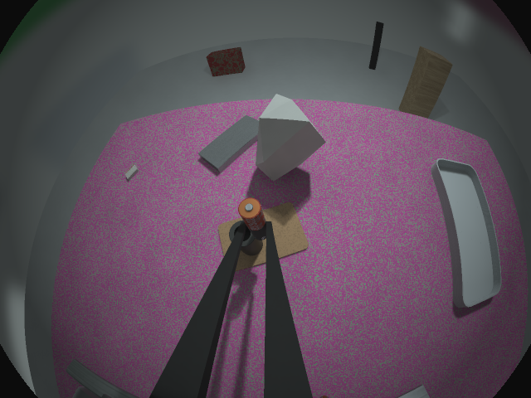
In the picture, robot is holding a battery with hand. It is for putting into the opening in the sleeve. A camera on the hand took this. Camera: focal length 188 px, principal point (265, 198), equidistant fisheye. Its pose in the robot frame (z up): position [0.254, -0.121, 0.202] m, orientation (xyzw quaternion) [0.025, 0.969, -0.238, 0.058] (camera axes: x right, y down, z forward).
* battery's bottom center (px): (260, 232)
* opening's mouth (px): (242, 233)
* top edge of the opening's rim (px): (242, 225)
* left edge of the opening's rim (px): (233, 233)
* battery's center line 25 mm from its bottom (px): (256, 222)
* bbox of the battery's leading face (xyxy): [252, 224, 269, 240]
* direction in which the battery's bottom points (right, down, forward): [0.12, 0.46, 0.88]
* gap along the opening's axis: 4.6 mm
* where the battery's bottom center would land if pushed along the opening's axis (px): (261, 233)
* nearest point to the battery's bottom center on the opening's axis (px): (241, 231)

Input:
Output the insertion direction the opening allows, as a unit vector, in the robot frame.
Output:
[0.00, 0.00, -1.00]

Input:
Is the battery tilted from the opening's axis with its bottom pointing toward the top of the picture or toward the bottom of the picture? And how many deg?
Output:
0 deg

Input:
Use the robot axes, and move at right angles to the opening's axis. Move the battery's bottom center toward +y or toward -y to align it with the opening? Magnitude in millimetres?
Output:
-y, 1.5 mm

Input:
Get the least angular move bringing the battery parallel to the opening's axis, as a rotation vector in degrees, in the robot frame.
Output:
[0, 0, 0]

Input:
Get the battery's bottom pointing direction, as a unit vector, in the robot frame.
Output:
[0.01, 0.00, -1.00]
